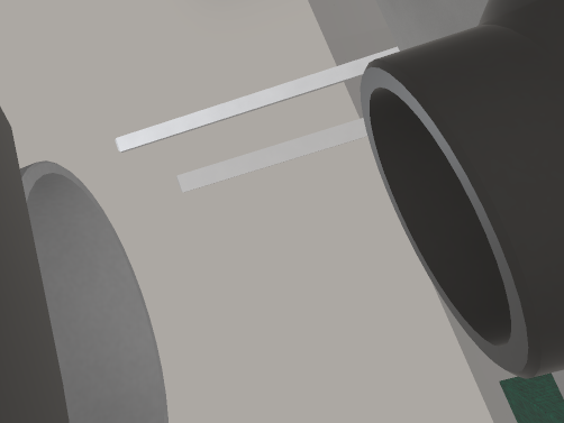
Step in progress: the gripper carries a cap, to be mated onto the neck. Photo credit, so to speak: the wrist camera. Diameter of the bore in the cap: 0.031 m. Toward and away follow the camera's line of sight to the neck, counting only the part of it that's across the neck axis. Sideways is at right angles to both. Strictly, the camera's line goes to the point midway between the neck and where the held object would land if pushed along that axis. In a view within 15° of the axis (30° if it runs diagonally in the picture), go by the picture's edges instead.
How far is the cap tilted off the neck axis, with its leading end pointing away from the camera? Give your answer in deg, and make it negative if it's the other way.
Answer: -10

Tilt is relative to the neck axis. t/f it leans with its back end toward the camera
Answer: false

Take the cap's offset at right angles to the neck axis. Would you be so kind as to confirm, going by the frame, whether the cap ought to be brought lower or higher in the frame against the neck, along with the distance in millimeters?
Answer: Higher, 1 mm

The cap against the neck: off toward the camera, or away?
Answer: toward the camera

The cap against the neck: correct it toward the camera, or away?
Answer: away

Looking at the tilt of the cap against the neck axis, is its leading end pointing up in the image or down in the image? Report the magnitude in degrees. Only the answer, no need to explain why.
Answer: 1° up

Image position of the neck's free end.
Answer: [430, 209]

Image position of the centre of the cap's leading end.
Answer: [98, 316]

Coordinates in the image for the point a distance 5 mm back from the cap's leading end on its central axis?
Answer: [56, 329]

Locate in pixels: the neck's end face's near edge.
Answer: [476, 194]

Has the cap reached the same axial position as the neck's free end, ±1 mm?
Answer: no

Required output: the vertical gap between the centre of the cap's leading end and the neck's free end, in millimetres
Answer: 34

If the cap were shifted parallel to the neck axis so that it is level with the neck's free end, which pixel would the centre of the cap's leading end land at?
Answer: [438, 221]
